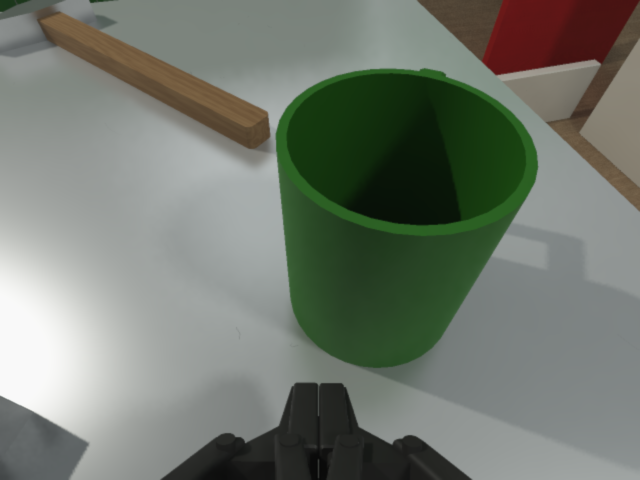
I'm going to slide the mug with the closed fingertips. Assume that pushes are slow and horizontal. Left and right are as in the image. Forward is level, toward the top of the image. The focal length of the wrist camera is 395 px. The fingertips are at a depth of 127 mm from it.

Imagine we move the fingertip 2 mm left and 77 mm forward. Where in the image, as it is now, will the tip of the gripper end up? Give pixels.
[313, 229]

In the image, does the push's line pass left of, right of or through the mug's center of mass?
Left of it

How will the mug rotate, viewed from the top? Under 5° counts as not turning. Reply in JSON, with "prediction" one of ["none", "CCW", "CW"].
{"prediction": "CW"}
